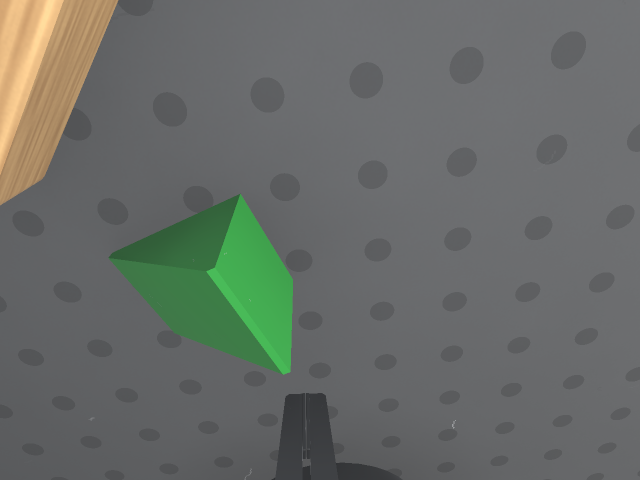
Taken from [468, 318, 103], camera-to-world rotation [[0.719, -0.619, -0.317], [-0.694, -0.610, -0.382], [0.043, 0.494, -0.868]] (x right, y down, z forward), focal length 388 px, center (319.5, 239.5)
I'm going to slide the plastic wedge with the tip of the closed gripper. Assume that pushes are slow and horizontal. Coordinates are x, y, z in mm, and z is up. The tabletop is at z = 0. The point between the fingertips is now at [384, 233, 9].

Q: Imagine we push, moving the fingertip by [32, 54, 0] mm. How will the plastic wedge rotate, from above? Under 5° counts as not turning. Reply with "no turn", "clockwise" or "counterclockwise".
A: counterclockwise

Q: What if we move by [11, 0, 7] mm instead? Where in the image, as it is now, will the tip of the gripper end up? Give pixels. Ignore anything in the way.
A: [328, 399]

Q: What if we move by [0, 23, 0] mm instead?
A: [257, 366]

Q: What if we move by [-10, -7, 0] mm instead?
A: [300, 419]
